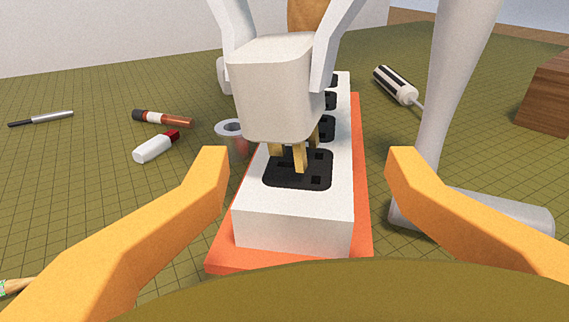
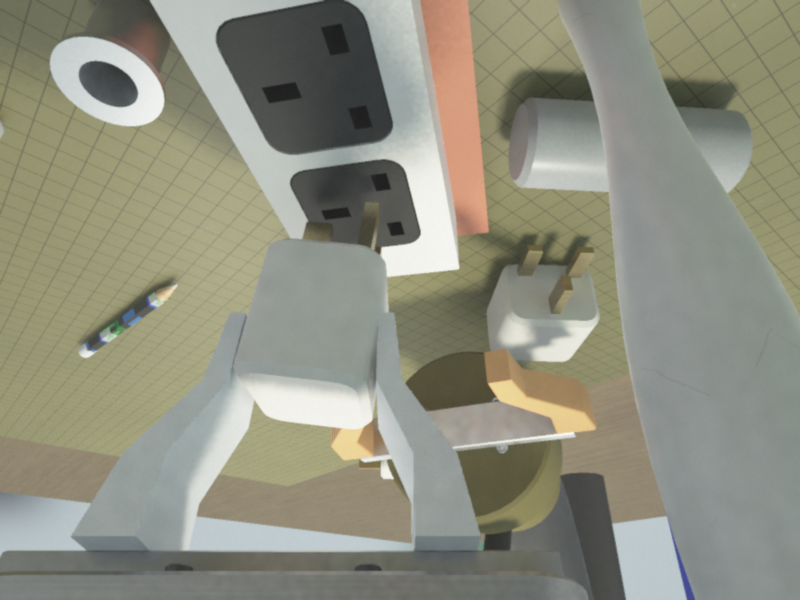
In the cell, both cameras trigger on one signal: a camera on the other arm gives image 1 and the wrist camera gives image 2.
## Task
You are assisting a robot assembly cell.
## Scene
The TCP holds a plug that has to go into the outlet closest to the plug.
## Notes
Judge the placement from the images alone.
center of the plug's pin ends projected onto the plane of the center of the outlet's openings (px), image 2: [345, 213]

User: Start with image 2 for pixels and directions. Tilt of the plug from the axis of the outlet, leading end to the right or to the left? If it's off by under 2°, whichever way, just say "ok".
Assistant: right

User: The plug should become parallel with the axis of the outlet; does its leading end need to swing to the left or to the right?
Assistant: left
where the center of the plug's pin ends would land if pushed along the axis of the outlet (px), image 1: [291, 165]
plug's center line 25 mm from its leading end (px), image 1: [284, 112]

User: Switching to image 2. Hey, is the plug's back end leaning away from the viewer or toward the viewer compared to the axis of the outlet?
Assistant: away

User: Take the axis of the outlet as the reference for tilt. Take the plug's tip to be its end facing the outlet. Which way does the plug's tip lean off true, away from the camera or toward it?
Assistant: Toward
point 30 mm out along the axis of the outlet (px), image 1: [300, 113]
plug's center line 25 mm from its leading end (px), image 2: [329, 297]
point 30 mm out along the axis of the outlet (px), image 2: [354, 291]
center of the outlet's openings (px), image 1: [299, 165]

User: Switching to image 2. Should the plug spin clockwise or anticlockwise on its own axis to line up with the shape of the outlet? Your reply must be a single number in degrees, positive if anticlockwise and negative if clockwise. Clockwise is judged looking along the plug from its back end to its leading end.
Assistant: 11

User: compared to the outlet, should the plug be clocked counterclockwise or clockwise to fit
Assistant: counterclockwise
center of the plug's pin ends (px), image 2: [344, 227]

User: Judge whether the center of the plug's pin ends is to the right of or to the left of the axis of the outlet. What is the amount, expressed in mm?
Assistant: left, 4 mm
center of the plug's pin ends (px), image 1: [291, 156]

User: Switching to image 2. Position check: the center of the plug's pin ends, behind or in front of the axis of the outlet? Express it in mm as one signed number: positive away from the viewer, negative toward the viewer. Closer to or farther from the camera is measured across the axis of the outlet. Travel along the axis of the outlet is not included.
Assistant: 2

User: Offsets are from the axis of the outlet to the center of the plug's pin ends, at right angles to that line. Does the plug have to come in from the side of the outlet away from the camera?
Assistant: Yes
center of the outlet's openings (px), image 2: [359, 210]

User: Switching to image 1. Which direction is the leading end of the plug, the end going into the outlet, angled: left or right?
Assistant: right

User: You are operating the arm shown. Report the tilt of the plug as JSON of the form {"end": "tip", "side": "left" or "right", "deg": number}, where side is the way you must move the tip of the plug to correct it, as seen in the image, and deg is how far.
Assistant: {"end": "tip", "side": "left", "deg": 7}
